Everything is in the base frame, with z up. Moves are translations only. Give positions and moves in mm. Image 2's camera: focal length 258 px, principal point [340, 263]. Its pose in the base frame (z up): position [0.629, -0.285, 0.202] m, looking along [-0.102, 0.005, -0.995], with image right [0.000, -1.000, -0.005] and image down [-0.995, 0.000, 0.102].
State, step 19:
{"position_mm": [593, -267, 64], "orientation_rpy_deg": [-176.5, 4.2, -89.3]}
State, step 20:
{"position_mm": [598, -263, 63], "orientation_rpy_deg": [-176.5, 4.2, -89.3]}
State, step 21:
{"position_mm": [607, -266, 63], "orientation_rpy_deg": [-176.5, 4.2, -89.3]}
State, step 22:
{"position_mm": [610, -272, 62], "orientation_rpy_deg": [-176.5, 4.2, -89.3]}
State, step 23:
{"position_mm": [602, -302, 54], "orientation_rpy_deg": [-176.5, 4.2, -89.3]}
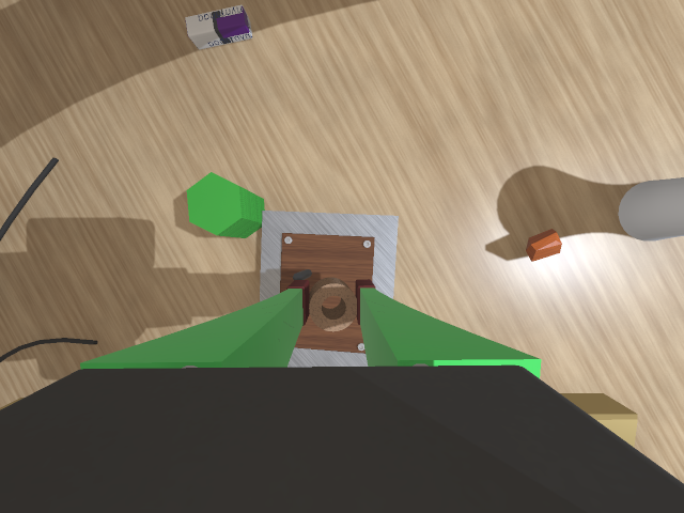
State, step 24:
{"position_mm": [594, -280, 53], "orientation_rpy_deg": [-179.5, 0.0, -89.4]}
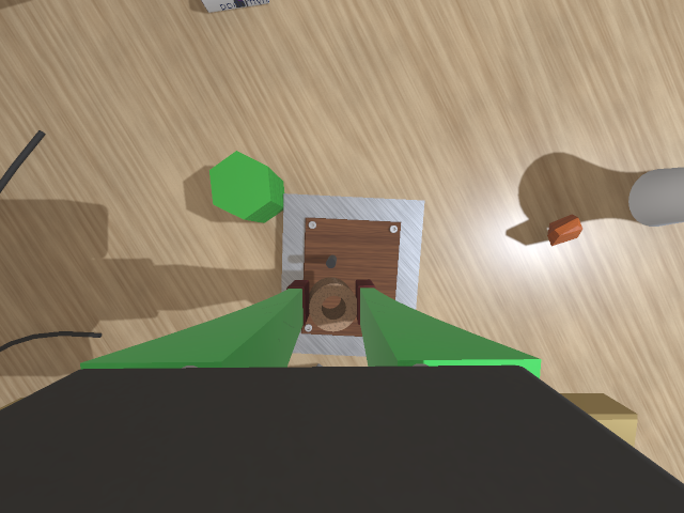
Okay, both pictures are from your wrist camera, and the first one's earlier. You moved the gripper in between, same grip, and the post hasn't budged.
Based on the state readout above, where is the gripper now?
[594, -280, 53]

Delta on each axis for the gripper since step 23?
[-8, 22, -1]

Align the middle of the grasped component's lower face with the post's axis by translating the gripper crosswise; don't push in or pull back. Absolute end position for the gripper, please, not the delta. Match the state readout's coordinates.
[615, -280, 53]
